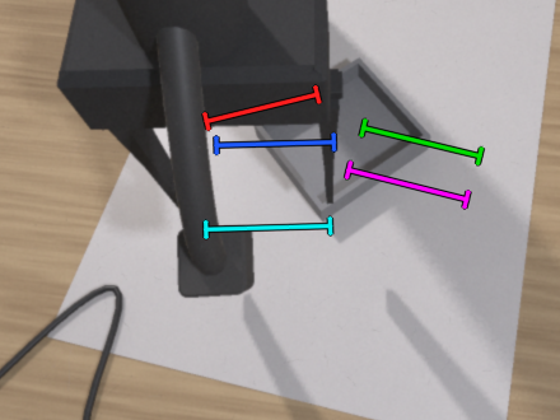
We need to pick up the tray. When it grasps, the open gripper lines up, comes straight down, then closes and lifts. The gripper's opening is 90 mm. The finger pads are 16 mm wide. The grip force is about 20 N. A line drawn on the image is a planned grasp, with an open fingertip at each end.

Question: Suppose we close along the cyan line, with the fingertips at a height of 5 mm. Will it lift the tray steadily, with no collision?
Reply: No.
